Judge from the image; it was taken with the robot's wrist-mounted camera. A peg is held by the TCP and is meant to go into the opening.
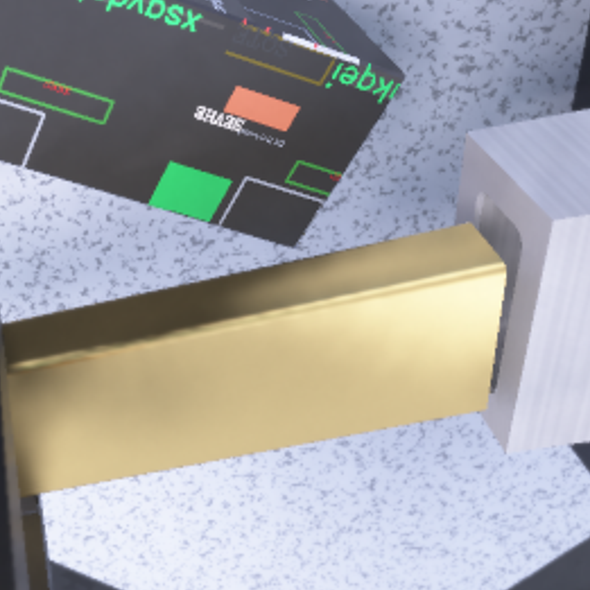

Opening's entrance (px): (486, 295)
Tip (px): (476, 319)
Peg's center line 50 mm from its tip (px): (171, 381)
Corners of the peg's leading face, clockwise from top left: (467, 218), (507, 265), (485, 414), (451, 363)
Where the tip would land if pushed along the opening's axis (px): (500, 315)
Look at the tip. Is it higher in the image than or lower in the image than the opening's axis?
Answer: Lower
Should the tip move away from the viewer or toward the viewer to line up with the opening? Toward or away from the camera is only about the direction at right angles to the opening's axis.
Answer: Away
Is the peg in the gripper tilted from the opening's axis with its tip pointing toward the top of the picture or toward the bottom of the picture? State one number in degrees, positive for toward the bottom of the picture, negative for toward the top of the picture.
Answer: -2
